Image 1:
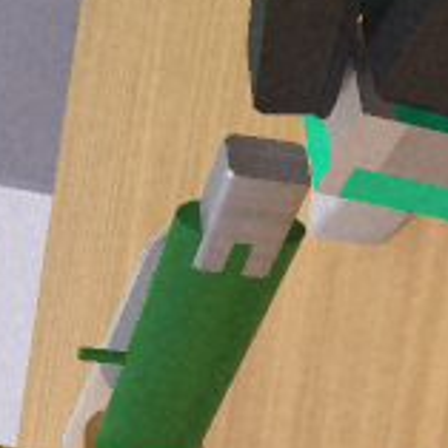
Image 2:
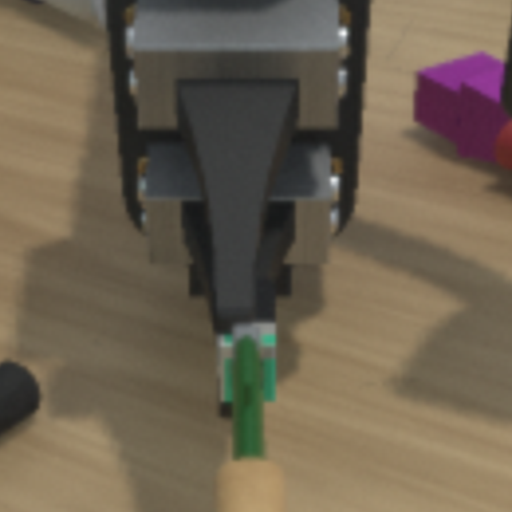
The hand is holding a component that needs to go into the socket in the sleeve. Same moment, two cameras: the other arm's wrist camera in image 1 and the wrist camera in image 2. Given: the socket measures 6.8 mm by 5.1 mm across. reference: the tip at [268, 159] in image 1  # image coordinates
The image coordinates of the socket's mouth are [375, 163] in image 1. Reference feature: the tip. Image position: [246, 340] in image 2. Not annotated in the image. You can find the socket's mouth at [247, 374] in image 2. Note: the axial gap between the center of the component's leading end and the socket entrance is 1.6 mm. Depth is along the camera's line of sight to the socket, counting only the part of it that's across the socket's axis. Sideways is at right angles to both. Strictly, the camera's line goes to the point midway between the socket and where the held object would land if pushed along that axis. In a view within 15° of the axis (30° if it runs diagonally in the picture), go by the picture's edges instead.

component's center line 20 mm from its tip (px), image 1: [186, 350]
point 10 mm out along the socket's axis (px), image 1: [308, 264]
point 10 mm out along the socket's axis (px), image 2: [247, 409]
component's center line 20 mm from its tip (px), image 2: [248, 423]
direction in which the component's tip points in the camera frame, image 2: [-0.02, -0.62, 0.78]
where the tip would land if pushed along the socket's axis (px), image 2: [246, 334]
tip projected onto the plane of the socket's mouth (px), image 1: [278, 140]
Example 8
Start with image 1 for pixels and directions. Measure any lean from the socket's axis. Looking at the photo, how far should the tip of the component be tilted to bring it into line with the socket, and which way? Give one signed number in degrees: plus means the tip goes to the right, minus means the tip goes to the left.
5°
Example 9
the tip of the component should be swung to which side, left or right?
right
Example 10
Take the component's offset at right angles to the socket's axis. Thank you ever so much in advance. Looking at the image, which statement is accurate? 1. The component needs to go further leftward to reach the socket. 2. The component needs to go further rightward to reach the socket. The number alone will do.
2
